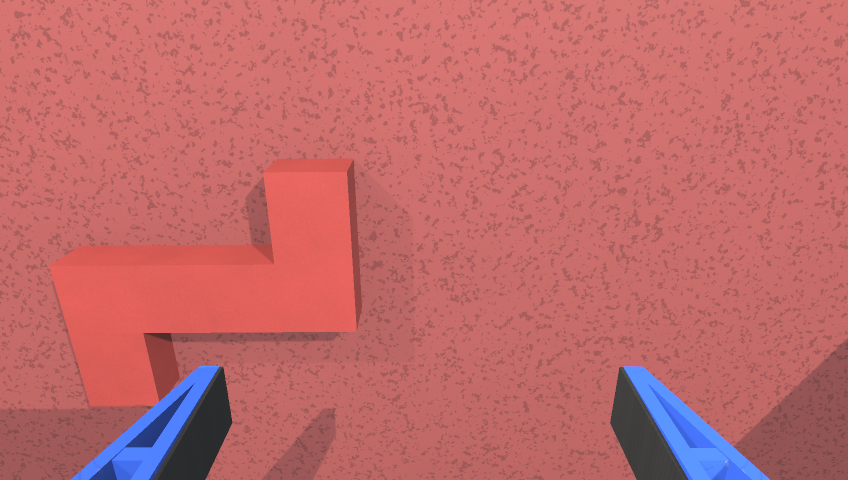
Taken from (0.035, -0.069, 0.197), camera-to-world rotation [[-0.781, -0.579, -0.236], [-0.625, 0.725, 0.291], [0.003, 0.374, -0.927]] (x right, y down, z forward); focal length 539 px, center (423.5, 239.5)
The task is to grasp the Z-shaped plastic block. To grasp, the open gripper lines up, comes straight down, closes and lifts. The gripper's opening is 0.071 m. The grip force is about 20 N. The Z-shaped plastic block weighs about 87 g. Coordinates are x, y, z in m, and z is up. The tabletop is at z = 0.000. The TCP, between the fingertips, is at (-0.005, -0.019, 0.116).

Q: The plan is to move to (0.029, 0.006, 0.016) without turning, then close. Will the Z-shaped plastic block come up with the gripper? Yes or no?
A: Yes
